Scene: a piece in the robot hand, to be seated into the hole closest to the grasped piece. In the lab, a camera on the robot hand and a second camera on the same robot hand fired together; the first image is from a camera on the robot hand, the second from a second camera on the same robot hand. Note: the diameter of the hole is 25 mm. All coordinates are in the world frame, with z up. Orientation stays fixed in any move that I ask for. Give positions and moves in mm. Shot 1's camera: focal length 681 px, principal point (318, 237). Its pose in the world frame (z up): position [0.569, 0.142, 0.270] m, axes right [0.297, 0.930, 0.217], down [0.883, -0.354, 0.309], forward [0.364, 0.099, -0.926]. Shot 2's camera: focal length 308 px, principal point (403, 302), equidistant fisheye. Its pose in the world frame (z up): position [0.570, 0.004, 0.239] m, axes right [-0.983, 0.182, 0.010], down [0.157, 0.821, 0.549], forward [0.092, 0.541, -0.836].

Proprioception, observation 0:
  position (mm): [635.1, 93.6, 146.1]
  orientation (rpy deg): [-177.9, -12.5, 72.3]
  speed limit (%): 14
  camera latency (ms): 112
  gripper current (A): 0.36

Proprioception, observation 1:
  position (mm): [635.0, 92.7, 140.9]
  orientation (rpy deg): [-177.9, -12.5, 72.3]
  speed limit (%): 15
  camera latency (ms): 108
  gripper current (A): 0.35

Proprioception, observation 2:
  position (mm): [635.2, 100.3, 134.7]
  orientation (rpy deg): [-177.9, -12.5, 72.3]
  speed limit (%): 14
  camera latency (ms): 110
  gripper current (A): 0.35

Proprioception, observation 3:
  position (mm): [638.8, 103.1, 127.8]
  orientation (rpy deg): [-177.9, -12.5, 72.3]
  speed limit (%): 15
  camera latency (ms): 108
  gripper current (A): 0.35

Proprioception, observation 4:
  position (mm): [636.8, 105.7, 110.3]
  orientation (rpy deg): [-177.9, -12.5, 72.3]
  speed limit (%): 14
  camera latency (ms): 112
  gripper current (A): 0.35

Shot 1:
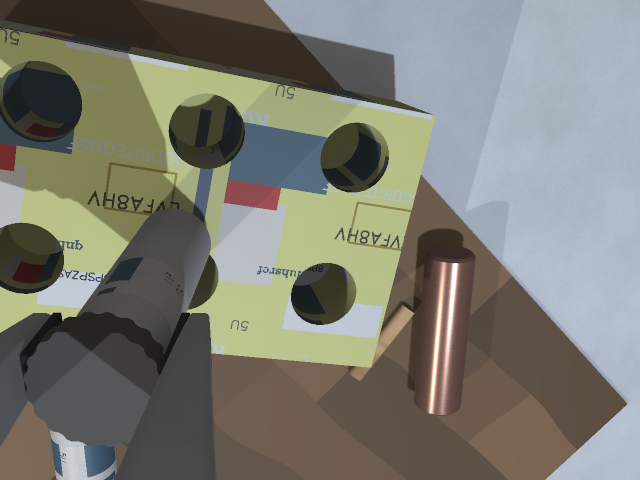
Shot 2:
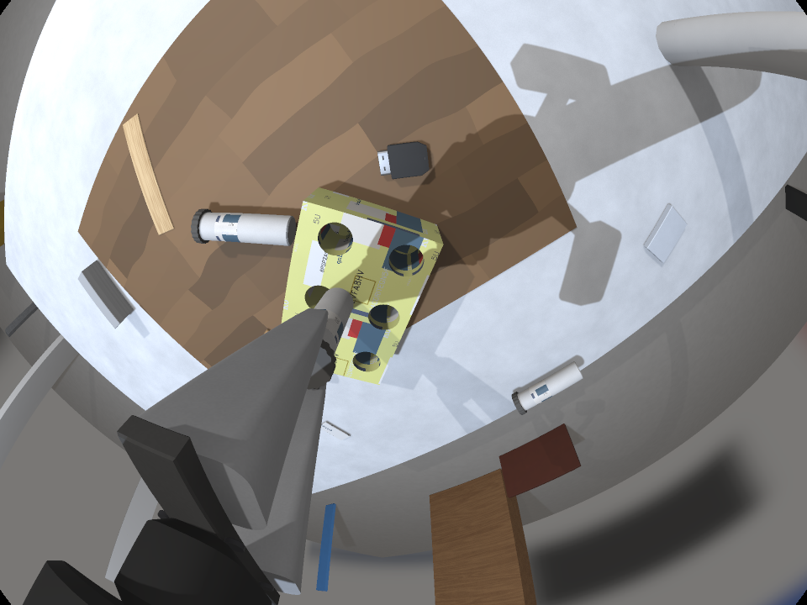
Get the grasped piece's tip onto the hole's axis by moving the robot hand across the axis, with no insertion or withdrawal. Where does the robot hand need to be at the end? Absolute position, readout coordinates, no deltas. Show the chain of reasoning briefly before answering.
Now at [636.8, 105.7, 110.3]
Move by [14.7, -3.0, 0.0]
x: 636.8 + 14.7 = 651.5
y: 105.7 - 3.0 = 102.7
z: 110.3 + 0.0 = 110.3
=> [651.5, 102.7, 110.3]
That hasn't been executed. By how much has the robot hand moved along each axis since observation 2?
[1.6, 5.4, -24.4]
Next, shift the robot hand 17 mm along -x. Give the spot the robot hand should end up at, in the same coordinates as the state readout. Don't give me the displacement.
[619.8, 105.7, 110.3]
